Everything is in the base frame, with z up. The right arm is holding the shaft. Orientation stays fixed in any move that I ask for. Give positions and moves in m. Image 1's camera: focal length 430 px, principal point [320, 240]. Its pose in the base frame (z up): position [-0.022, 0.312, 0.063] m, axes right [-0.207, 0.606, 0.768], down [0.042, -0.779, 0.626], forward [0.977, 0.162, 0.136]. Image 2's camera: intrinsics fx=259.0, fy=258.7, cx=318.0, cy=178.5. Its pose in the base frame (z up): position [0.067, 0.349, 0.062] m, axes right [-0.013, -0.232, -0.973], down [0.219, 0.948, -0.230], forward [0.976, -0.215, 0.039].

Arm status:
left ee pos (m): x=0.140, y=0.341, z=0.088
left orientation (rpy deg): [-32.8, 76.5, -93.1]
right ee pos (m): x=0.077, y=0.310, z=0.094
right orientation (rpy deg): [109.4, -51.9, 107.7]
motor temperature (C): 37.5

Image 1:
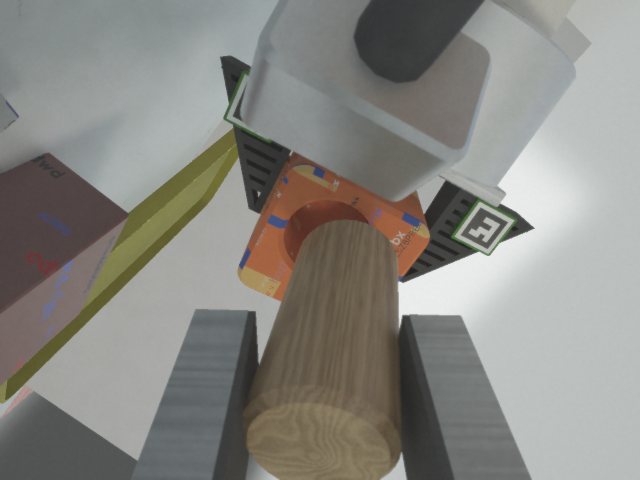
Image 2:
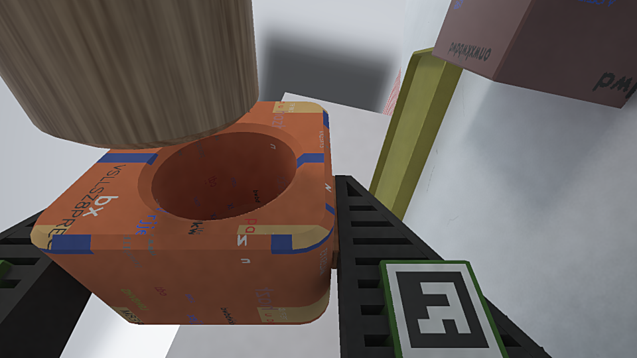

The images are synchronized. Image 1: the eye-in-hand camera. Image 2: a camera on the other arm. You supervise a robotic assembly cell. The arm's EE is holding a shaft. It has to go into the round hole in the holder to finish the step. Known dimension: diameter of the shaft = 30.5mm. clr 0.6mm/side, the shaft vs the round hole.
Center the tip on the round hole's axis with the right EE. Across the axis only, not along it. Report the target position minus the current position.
x=0.004, y=-0.006, z=-0.003
